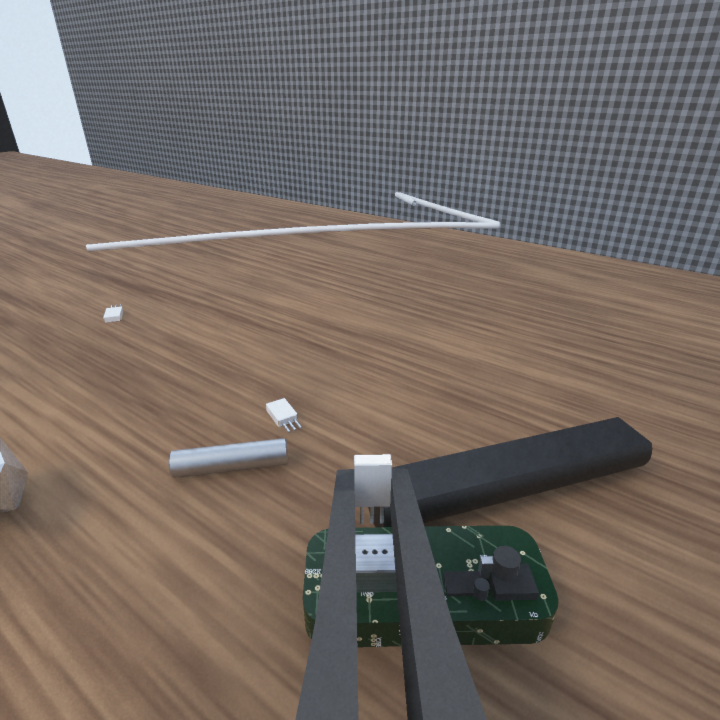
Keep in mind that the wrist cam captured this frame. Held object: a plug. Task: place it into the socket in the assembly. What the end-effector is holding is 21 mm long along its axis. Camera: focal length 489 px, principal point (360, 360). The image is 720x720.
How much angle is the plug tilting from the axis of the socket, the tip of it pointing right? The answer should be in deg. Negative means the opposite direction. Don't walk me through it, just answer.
0
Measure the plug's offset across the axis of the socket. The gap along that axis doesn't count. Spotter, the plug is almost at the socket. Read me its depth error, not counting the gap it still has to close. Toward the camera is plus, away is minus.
-3 mm
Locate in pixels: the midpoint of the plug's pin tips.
(371, 522)
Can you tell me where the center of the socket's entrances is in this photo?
(375, 551)
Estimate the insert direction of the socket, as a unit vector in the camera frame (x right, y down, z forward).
[0.00, 0.87, 0.50]
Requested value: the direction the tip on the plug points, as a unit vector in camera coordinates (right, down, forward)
[0.00, 0.87, 0.50]
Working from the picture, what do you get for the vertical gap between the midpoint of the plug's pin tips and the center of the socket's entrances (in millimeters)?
8 mm
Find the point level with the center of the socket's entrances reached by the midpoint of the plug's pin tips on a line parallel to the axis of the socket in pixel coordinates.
(371, 543)
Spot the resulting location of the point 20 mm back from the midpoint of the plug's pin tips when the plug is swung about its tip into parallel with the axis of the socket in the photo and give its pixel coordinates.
(372, 462)
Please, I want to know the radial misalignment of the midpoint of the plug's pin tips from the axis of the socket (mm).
3 mm
